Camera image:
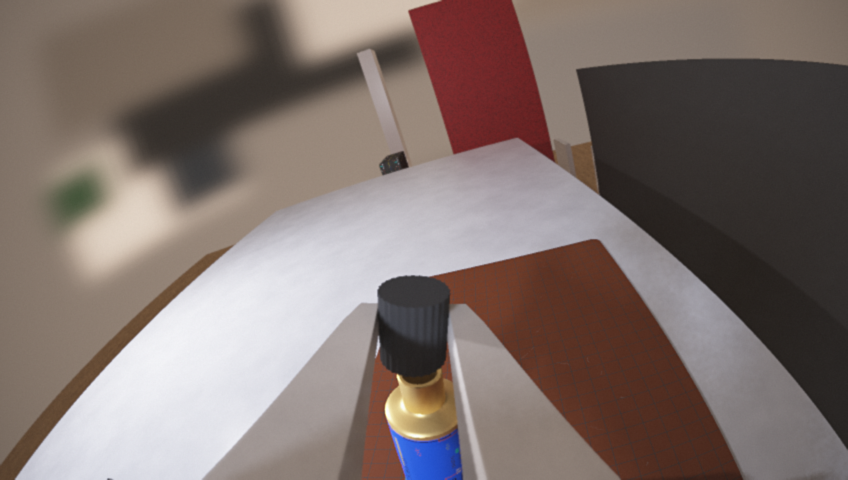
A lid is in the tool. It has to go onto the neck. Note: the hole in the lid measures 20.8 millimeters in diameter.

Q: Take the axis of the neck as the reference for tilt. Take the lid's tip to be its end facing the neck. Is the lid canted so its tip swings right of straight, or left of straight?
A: Left

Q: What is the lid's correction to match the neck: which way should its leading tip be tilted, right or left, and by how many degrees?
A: Right, 8 degrees

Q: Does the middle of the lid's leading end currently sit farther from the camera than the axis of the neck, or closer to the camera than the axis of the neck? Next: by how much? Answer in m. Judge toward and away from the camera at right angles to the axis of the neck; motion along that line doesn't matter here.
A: 0.0064 m closer

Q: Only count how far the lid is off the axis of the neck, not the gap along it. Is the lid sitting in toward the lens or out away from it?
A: in

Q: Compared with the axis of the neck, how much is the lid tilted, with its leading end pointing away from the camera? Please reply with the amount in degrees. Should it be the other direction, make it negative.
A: -4

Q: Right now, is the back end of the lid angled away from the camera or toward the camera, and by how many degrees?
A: Away from the camera, 4 degrees

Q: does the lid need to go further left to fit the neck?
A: no

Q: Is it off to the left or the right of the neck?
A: left

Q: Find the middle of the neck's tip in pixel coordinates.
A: (419, 371)

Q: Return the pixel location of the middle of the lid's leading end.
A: (413, 356)

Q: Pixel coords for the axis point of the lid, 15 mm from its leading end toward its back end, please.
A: (413, 324)

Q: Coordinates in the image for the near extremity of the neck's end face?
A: (422, 387)

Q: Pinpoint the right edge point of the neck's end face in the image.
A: (441, 367)

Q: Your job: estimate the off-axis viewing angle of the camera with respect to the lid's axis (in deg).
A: 53

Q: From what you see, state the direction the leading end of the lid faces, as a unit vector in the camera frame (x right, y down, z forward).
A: [-0.02, 0.95, 0.32]

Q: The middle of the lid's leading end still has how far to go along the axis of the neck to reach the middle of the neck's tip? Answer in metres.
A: 0.0151 m

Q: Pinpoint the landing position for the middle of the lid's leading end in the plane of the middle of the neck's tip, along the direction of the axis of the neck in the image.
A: (417, 382)

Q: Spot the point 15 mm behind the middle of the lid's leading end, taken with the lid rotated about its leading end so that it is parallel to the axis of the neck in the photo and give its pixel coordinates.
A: (407, 326)
